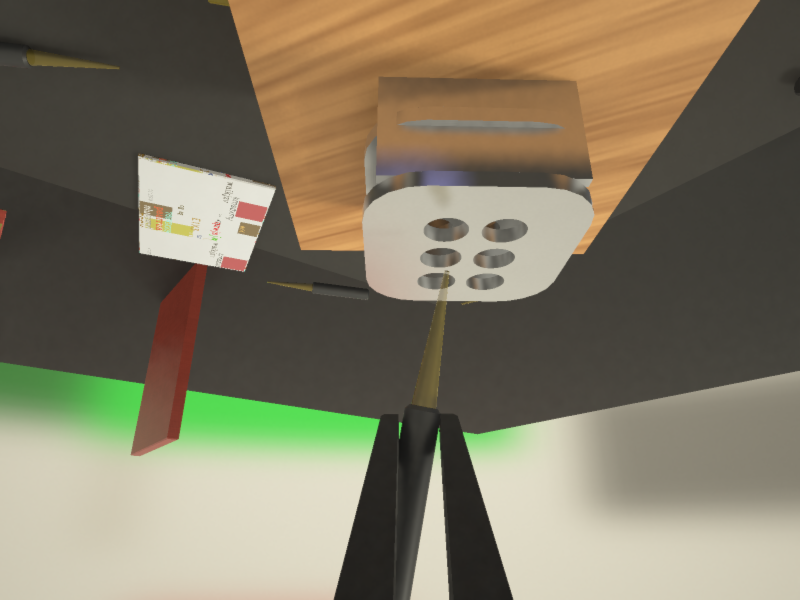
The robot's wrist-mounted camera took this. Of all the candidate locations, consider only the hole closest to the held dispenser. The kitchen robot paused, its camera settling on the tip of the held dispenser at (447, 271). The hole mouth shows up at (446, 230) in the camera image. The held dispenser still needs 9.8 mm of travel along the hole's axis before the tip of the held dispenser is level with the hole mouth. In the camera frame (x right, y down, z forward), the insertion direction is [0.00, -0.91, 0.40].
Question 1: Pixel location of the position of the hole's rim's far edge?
(446, 241)
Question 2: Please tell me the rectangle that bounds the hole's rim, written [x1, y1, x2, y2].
[423, 217, 469, 241]
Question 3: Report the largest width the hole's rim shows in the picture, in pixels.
46 px
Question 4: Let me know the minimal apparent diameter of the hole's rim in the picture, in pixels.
24 px
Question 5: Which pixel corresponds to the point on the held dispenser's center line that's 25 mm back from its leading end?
(429, 371)
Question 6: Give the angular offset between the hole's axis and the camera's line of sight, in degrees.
59°
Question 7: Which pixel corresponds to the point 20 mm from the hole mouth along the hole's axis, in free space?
(448, 303)
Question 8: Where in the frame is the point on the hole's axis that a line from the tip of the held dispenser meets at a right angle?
(447, 265)
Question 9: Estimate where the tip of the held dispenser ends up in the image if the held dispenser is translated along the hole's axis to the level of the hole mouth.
(445, 237)
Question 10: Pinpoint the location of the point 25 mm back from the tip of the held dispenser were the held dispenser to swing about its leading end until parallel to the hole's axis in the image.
(450, 368)
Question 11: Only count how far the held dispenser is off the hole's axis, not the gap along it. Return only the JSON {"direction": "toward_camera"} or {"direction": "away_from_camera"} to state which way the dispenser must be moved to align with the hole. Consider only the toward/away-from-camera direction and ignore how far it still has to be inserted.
{"direction": "toward_camera"}
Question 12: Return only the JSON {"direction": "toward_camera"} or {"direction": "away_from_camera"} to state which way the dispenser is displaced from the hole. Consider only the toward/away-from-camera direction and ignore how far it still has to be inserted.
{"direction": "away_from_camera"}
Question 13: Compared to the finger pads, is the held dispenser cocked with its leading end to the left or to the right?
right
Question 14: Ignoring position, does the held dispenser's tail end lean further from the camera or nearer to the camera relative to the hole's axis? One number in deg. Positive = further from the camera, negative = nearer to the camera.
12
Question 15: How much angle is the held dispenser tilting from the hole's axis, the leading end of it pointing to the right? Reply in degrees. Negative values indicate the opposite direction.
11
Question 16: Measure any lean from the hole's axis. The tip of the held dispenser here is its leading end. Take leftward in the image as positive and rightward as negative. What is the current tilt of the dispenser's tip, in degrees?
-11°
